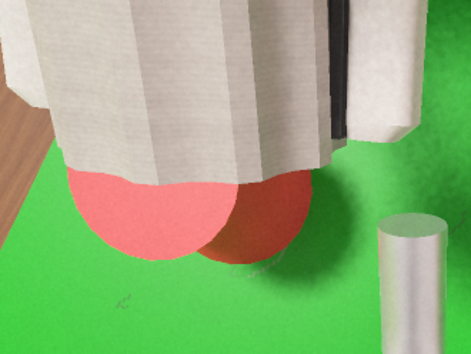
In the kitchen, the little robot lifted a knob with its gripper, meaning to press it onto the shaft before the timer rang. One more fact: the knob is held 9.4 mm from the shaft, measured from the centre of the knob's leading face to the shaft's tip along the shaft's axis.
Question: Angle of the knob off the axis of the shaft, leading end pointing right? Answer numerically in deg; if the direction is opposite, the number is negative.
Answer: -2

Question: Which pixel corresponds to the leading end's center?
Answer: (209, 143)

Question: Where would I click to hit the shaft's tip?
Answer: (412, 224)

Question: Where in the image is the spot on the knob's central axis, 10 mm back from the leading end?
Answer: (198, 49)

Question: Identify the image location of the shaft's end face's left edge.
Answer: (377, 226)

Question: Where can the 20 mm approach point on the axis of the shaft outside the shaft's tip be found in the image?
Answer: (410, 47)

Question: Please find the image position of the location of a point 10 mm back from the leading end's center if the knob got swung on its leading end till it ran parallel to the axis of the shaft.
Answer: (194, 49)

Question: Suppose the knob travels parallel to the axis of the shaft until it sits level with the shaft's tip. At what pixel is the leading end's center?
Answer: (221, 221)

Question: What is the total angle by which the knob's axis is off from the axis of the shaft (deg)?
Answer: 2°
